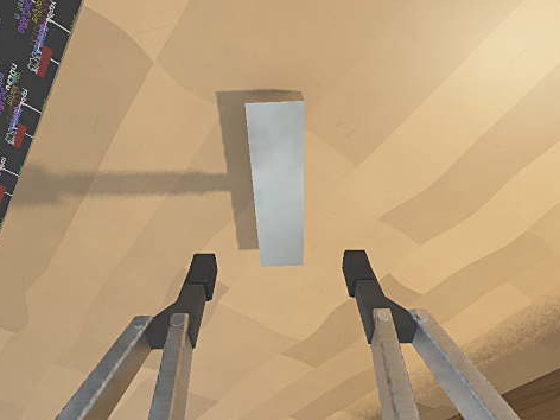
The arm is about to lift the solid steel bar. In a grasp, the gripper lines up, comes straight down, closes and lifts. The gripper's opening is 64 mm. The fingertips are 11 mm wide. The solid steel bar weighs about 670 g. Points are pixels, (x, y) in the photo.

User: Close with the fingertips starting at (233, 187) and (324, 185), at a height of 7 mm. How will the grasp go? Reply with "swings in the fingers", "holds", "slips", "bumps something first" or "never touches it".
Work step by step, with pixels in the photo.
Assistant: Way in: clear.
The fingers overlap it by 13 mm from their tips.
Width at the pads: 32 mm
Once gripped, the pads press on it head-on.
Weight: about 670 g
Center of mass: (278, 189), 1 mm horizontally from the middle of where it's gripped
The pads can hold that.
Answer: holds
